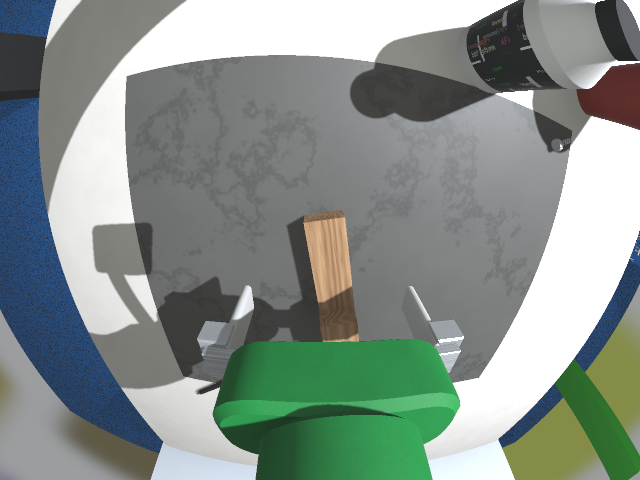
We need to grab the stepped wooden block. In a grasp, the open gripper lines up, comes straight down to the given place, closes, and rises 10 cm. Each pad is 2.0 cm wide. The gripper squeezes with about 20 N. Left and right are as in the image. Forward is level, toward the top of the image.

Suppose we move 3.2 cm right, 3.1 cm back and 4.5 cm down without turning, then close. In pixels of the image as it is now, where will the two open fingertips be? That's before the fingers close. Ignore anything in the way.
[306, 295] and [417, 293]

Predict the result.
It's held firmly, and lifts cleanly.

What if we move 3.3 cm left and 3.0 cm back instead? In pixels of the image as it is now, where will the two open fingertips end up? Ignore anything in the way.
[215, 328] and [350, 333]

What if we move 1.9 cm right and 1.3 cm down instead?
[284, 286] and [422, 285]

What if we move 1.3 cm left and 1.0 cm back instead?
[235, 309] and [381, 311]

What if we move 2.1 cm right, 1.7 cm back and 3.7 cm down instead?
[292, 287] and [411, 287]
